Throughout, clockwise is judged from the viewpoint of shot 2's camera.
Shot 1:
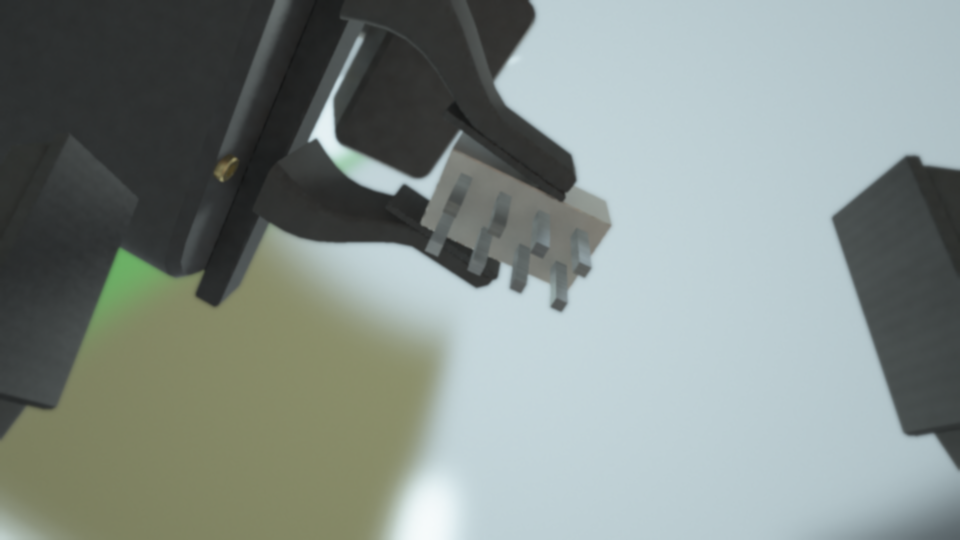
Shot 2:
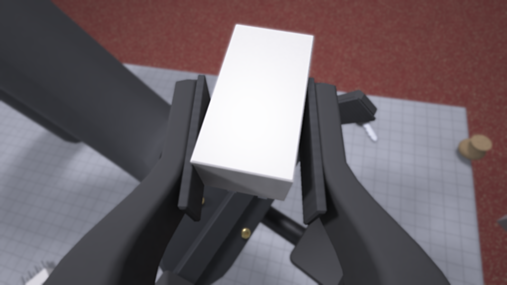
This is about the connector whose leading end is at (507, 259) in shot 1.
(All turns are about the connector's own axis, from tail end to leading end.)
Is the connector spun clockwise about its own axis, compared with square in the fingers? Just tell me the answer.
yes
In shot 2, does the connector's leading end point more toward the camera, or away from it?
away
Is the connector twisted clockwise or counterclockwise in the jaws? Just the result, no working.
clockwise
